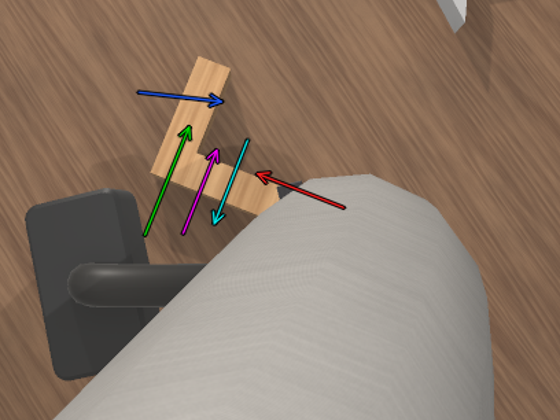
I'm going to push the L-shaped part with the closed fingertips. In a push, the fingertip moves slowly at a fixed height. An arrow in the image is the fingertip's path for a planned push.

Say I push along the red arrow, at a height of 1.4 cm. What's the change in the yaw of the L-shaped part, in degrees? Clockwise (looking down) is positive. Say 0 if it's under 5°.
0
